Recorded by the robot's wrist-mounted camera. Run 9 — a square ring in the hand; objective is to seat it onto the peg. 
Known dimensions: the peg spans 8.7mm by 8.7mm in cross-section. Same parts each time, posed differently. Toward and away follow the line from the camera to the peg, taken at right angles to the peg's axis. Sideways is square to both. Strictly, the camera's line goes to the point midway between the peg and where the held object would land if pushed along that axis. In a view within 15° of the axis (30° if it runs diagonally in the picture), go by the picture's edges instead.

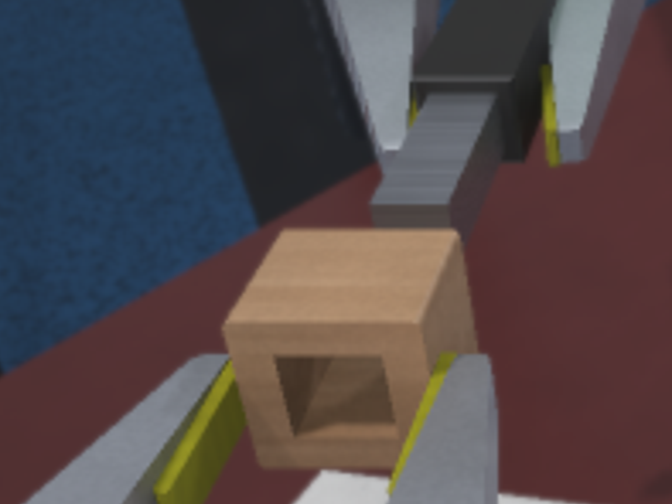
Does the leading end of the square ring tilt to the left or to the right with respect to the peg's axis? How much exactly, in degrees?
0.0°
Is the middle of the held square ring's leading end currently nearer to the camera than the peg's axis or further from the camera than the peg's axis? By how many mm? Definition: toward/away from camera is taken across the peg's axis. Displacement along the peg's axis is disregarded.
0 mm
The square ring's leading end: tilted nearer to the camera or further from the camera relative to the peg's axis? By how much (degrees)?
0.0°
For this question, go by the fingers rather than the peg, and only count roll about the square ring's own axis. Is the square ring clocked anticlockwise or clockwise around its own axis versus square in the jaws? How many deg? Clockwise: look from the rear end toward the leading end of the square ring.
0.0°
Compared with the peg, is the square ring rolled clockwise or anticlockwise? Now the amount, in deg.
0.0°
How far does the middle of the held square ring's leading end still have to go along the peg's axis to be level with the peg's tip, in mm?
11 mm

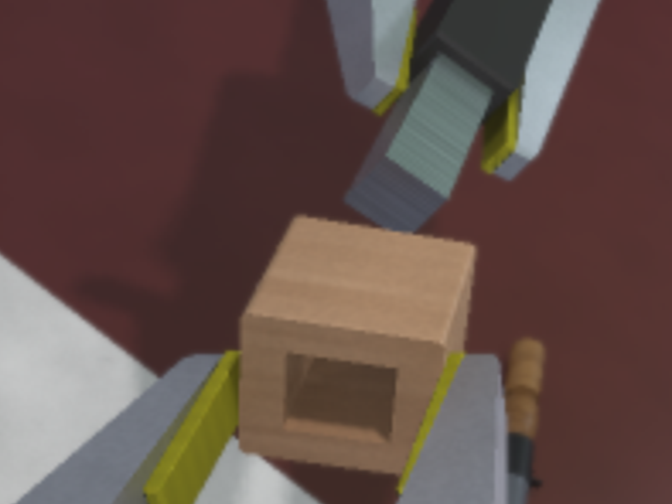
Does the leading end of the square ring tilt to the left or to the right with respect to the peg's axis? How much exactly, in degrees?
left, 1.9°
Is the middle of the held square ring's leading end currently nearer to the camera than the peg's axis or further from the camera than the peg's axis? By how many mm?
nearer, 2 mm
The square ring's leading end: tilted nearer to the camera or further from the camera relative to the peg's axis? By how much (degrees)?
nearer, 1.0°
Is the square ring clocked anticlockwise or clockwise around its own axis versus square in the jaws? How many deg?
clockwise, 13.1°
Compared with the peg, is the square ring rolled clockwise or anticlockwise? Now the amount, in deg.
anticlockwise, 30.7°
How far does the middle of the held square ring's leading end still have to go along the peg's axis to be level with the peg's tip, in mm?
18 mm

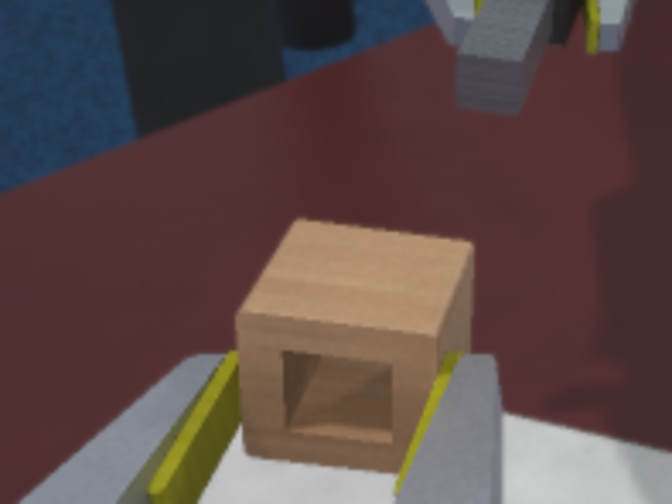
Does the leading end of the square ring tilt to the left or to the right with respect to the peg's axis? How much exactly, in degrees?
right, 0.2°
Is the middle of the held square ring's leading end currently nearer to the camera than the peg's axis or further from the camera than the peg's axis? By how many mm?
0 mm
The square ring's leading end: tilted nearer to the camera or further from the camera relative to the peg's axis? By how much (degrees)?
nearer, 0.1°
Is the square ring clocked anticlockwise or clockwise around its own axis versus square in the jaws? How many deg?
clockwise, 9.1°
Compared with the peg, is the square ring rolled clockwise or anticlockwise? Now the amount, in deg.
0.0°
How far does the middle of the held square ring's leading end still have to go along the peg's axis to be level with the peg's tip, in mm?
47 mm

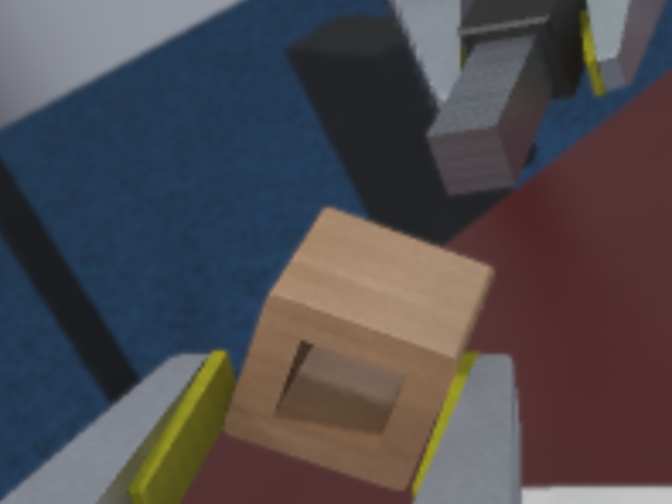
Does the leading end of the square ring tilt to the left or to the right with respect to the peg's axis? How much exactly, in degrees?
right, 0.6°
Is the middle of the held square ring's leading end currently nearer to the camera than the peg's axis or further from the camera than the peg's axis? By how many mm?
further, 2 mm
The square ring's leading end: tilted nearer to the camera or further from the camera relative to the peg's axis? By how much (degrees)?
further, 0.7°
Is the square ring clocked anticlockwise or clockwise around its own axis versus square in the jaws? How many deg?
clockwise, 24.8°
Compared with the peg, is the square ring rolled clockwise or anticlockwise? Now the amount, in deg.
clockwise, 35.0°
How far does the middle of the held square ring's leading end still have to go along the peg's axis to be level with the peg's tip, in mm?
26 mm

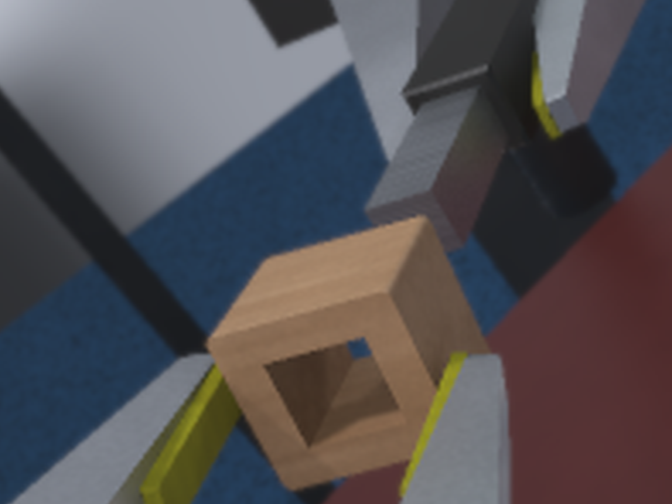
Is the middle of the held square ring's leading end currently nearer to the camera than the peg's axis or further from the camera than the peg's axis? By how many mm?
nearer, 3 mm
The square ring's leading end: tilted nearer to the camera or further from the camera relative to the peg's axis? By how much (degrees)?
further, 6.5°
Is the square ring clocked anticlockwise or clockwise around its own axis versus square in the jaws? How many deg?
anticlockwise, 16.3°
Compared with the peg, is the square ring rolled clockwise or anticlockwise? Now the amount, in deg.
clockwise, 3.6°
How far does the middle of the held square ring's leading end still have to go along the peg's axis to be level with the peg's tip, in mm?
18 mm

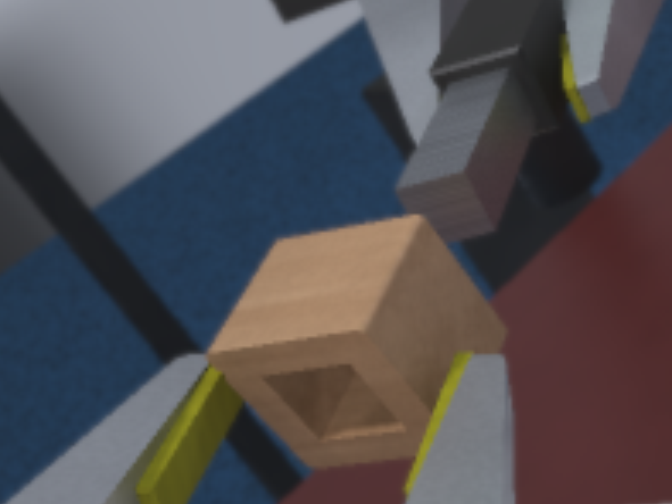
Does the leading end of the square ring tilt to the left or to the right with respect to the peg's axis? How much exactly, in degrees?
right, 1.7°
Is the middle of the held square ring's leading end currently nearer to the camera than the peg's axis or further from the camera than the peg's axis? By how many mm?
nearer, 1 mm
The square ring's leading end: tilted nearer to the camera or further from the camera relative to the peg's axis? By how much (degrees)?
nearer, 12.9°
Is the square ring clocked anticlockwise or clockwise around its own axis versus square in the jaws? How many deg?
anticlockwise, 20.3°
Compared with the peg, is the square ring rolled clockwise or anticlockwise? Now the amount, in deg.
anticlockwise, 2.1°
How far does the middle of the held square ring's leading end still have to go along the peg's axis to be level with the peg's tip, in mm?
16 mm

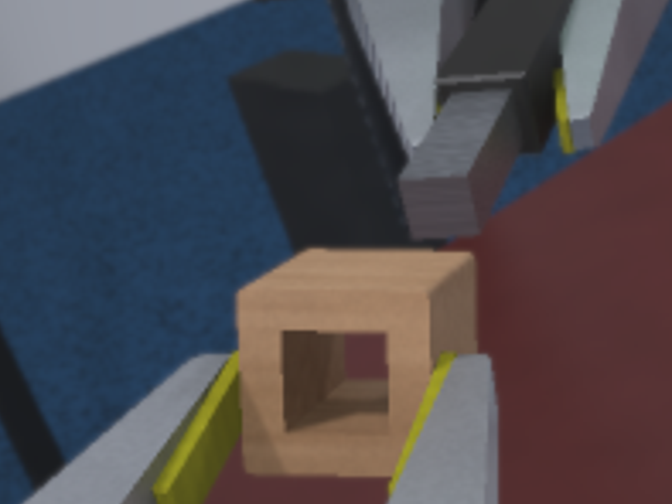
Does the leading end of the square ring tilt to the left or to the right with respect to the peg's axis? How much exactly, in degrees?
right, 9.9°
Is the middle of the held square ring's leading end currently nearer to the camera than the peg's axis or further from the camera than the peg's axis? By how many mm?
nearer, 2 mm
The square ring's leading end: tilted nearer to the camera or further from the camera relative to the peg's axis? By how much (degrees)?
further, 14.7°
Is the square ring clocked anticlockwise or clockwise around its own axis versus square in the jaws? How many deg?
clockwise, 0.3°
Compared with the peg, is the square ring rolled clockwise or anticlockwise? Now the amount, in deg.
clockwise, 4.7°
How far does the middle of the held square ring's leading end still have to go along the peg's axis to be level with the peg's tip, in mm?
27 mm

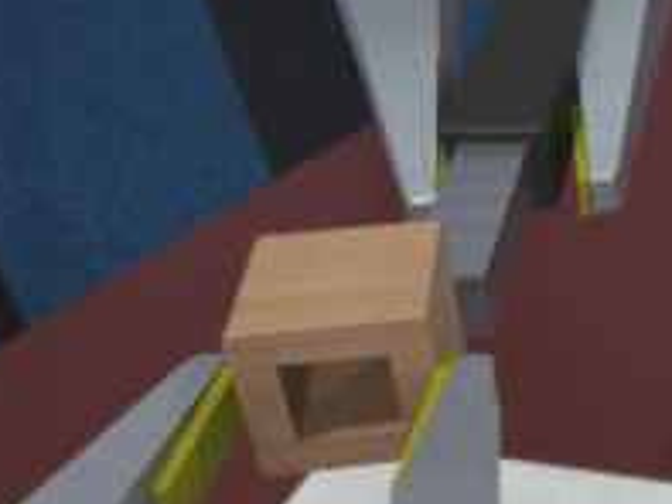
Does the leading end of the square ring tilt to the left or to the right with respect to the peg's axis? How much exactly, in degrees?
left, 7.9°
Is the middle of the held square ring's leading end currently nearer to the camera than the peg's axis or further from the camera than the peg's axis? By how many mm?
nearer, 2 mm
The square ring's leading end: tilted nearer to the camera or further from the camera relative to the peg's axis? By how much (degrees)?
further, 3.8°
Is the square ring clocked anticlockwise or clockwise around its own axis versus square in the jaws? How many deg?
0.0°
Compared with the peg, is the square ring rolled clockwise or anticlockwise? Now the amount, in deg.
0.0°
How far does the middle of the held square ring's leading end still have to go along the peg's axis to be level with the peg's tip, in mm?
4 mm
